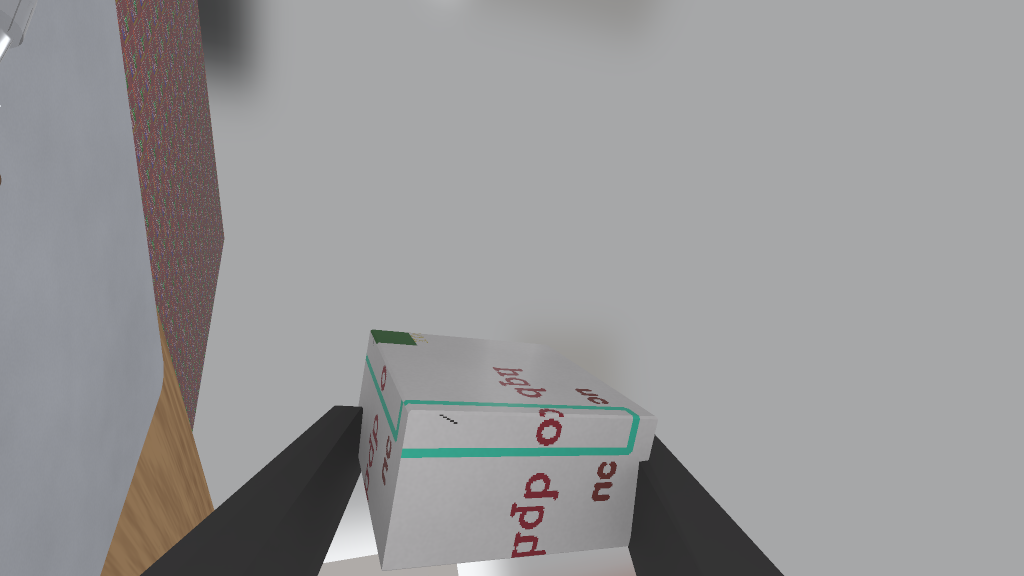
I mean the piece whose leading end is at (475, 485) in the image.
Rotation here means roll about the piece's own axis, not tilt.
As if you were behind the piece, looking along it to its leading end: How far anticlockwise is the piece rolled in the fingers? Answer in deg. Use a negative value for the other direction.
+21

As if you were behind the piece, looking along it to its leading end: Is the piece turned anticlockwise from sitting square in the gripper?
yes

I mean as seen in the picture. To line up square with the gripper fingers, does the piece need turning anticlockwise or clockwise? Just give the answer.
clockwise
